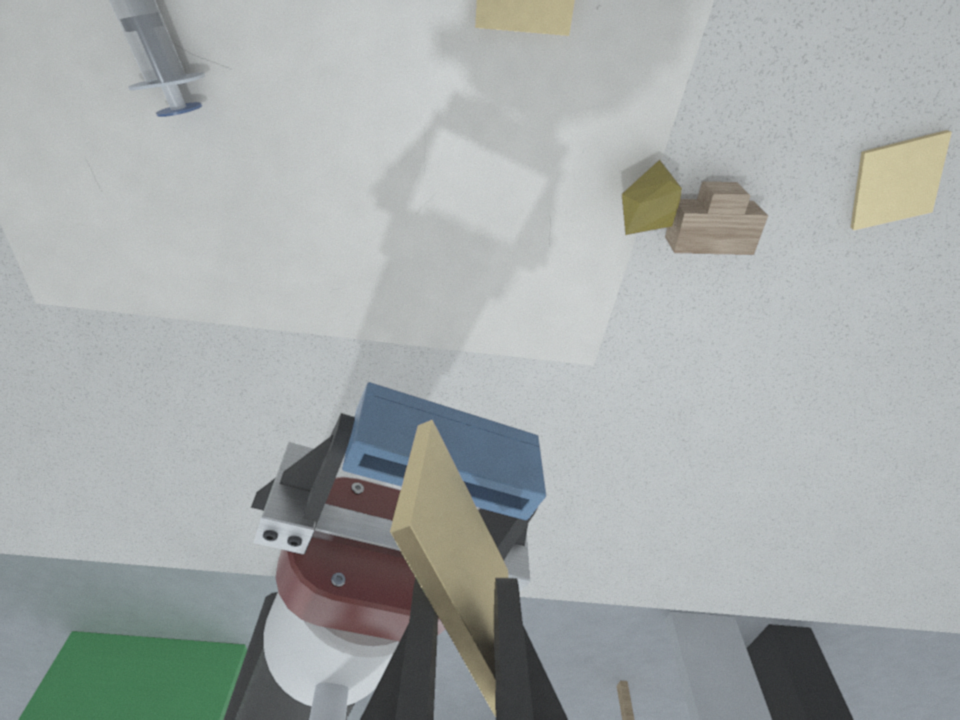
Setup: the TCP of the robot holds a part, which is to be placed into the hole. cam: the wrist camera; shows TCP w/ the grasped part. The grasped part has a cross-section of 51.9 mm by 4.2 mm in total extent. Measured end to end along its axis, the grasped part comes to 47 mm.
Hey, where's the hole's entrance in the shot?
(446, 484)
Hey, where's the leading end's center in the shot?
(465, 500)
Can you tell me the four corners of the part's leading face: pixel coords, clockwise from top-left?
(418, 425), (432, 419), (508, 569), (494, 574)
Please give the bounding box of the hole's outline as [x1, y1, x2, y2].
[358, 454, 530, 511]
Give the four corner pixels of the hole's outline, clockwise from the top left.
(364, 454), (530, 500), (521, 511), (358, 466)
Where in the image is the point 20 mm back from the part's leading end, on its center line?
(462, 545)
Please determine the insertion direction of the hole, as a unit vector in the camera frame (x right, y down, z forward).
[0.00, -0.63, 0.78]
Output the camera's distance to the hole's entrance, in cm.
16.8 cm
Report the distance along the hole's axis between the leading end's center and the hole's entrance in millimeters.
11 mm
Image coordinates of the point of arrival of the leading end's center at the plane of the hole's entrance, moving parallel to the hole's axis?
(465, 469)
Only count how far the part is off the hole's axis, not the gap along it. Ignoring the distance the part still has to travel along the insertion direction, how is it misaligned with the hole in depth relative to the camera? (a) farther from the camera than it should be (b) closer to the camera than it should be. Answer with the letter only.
b
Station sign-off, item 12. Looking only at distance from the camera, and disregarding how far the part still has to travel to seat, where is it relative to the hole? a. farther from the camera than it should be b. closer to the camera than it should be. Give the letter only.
b
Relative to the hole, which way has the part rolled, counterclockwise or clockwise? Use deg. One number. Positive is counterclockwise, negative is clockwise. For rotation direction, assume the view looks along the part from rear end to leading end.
-42.4
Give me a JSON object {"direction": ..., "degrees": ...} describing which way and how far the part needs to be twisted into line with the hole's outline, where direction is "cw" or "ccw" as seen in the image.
{"direction": "ccw", "degrees": 42.4}
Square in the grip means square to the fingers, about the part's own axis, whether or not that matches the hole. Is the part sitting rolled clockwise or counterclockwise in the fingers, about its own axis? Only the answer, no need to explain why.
counterclockwise
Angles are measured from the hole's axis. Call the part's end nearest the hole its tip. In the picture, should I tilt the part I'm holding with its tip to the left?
Yes
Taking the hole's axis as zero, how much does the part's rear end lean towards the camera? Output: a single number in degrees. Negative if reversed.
20.8
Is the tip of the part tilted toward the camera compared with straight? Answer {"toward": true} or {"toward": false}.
{"toward": false}
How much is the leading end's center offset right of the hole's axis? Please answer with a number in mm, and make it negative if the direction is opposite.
5
